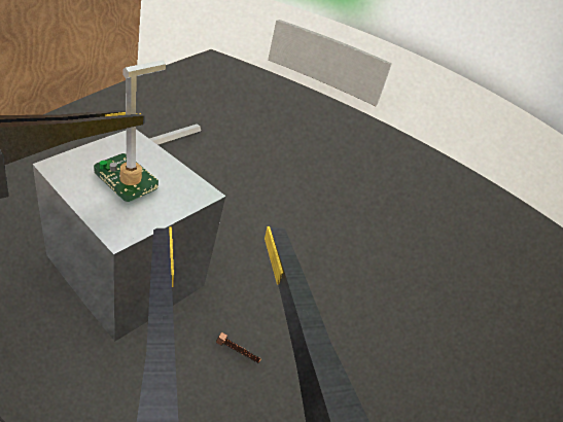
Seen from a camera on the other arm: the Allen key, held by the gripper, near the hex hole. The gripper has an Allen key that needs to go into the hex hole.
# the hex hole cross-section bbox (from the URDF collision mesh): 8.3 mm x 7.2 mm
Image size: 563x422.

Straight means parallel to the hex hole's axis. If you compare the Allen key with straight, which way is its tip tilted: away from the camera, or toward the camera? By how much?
Toward the camera, 3 degrees

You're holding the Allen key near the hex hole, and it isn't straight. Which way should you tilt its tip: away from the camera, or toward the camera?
away

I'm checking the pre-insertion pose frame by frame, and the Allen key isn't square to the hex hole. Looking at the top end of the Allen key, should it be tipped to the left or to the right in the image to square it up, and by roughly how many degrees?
To the right, about 2°
